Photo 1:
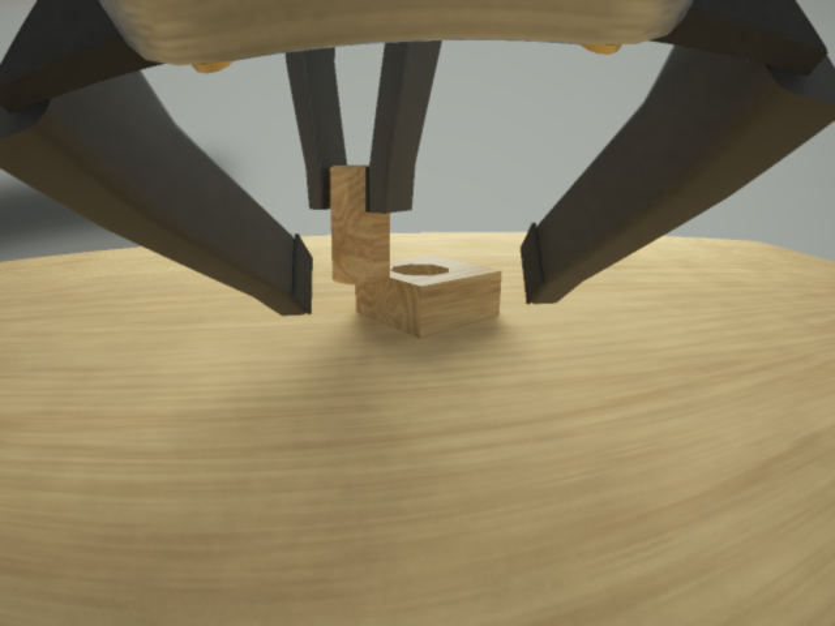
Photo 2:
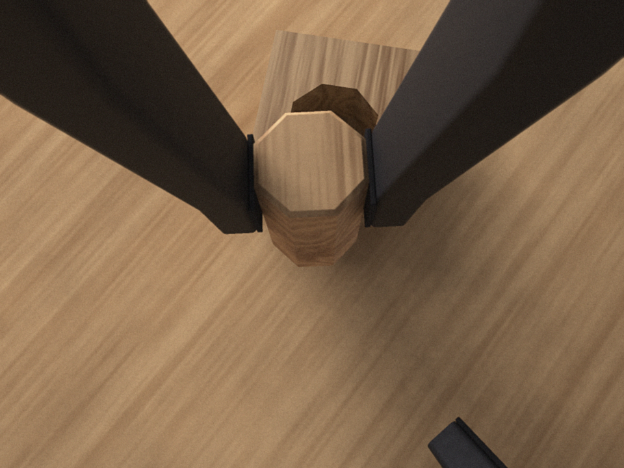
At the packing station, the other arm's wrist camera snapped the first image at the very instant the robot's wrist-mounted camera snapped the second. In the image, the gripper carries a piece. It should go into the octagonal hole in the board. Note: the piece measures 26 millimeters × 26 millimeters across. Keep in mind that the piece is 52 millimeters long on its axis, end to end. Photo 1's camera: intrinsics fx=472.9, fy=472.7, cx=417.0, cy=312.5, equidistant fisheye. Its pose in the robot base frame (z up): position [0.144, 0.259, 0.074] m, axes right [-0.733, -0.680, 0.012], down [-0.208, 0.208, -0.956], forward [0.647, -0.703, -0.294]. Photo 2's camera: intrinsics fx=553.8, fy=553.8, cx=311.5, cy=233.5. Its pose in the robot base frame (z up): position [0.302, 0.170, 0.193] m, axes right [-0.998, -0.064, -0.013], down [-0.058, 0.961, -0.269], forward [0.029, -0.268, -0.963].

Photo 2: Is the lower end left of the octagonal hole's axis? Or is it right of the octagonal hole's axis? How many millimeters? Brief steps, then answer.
Lower end at (314, 227), octagonal hole at (332, 124)
Gap along the axis ≈ 0.3 mm
Pushed straight in, it lands at (314, 227)
Its miss has a component of 16.3 px left
Scale that way ≈ 3.07 px/mm
Offset = 16.3 / 3.07 = 5.3 mm
So: left, 5.3 mm
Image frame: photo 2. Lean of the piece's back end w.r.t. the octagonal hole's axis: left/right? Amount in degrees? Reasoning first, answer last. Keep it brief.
Lower end at (314, 227)
50 mm back along its center line: (310, 163)
If it were straight, that would be at (312, 165)
The difference has a component of 1.6 px left
At about 4.36 px/mm, that's 1.6 / 4.36 = 0.4 mm
Its back end leans asin(0.4 / 50) = 0° that way
So: 0°
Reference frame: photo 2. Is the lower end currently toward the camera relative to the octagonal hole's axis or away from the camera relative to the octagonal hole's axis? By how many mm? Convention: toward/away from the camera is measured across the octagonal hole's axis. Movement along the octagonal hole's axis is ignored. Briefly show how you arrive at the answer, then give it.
Photo 2: lower end at (314, 227), octagonal hole at (332, 124)
Photo 1: lower end at (360, 278), octagonal hole at (420, 269)
Let g be the gap along the axis, d the offset away from photo 2's camera, and s the offset to the right in photo 2
s ≈ -5.3 mm
In photo 2 it looks -32.0 mm out along the axis: 0.45 g + 0.89 d + 0.03 s = -32.0
In photo 1 it looks -4.6 mm out along the axis: 0.98 g + 0.16 d - 0.13 s = -4.6
Solving: g = 0.5 mm, d = -36.0 mm
So: toward, 36.0 mm
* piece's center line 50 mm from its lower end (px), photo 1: (360, 169)
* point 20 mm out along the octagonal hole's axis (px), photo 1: (420, 230)
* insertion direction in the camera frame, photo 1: [-0.01, 0.96, 0.29]
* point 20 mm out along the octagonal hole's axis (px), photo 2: (333, 93)
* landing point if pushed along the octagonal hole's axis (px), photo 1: (360, 279)
